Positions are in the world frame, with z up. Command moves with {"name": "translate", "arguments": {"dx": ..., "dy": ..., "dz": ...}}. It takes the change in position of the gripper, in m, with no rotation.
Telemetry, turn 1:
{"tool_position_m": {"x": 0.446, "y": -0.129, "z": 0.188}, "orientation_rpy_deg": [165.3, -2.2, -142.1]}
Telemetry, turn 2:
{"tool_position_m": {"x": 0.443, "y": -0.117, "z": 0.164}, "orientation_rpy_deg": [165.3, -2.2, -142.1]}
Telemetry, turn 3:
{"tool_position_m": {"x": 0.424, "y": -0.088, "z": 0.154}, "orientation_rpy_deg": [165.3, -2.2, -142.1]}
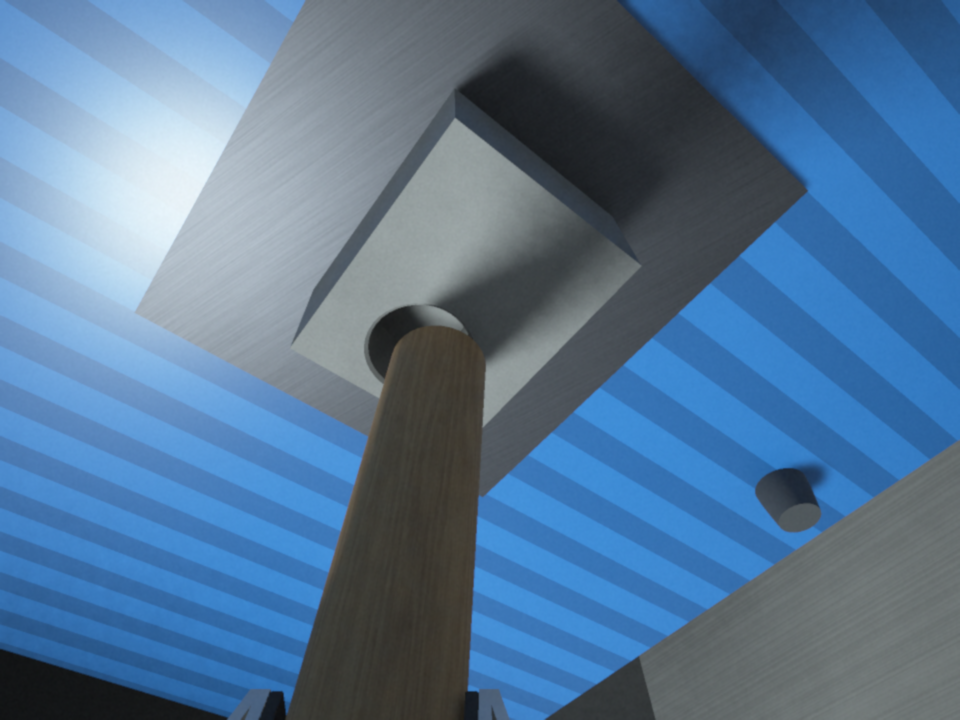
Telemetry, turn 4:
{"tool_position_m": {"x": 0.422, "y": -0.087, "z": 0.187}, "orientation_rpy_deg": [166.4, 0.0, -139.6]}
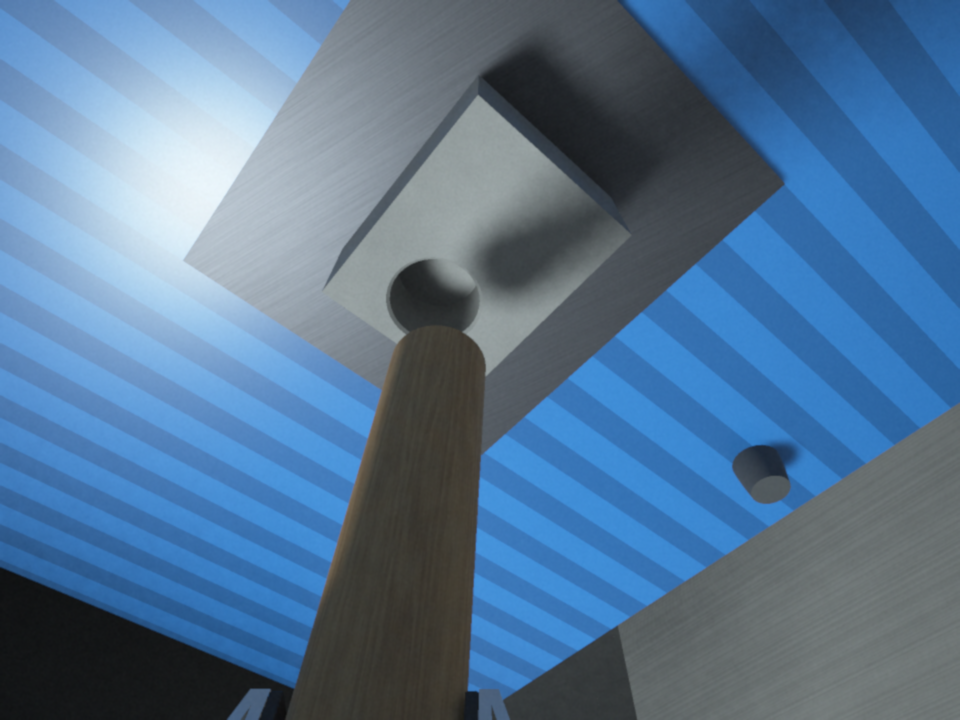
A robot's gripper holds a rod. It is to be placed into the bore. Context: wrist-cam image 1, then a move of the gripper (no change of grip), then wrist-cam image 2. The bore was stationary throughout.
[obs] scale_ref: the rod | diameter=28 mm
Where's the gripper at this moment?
{"x": 0.422, "y": -0.087, "z": 0.187}
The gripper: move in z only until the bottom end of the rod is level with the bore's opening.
{"name": "translate", "arguments": {"dx": 0.000, "dy": 0.000, "dz": -0.043}}
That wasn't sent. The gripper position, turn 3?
{"x": 0.424, "y": -0.088, "z": 0.154}
